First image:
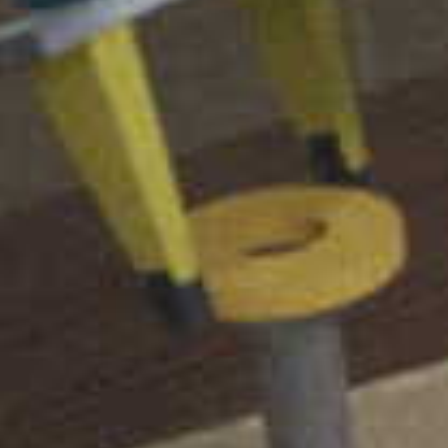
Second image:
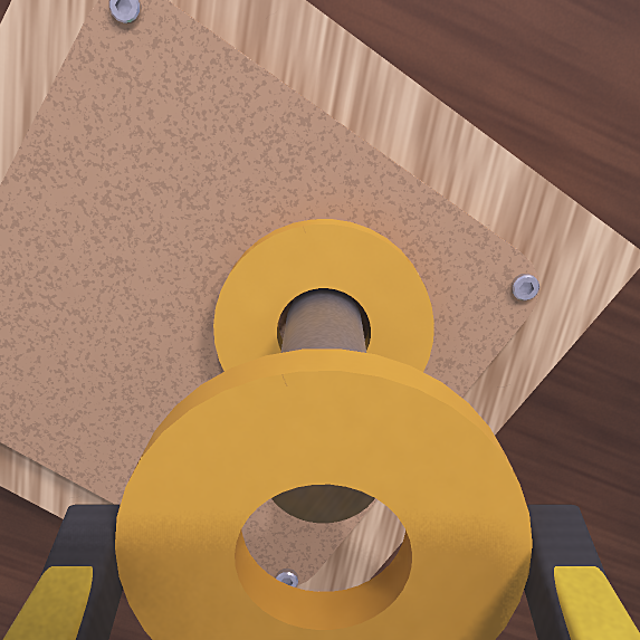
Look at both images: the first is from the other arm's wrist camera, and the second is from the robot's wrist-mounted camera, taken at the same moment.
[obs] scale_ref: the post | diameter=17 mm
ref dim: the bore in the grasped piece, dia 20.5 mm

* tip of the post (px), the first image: (291, 313)
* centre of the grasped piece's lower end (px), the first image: (278, 264)
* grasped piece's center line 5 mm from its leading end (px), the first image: (275, 240)
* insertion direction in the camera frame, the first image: [0.16, 0.95, 0.25]
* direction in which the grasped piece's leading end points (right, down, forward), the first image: [0.16, 0.96, 0.25]
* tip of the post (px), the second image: (323, 471)
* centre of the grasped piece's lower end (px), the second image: (323, 525)
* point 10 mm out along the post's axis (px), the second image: (323, 516)
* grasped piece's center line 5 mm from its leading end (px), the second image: (323, 553)
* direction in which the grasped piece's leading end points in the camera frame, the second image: [0.00, -0.33, 0.94]
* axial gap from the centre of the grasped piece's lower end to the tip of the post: 9.9 mm
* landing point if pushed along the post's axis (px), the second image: (323, 480)
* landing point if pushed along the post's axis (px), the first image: (285, 312)
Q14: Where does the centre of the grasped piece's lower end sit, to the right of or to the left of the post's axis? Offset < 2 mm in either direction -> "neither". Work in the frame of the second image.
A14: neither
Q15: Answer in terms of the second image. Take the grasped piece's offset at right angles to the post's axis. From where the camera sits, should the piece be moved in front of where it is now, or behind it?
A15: in front
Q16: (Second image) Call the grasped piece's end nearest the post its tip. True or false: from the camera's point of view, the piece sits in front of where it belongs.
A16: False
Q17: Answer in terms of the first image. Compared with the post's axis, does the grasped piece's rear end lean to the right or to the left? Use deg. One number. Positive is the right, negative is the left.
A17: -0.2
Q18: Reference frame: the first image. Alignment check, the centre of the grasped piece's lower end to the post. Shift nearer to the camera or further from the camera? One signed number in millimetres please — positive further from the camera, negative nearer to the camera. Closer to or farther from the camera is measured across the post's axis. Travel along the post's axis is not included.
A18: -0.8
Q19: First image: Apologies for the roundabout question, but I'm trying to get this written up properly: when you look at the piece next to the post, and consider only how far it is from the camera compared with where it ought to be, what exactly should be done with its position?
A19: Move it closer to the camera
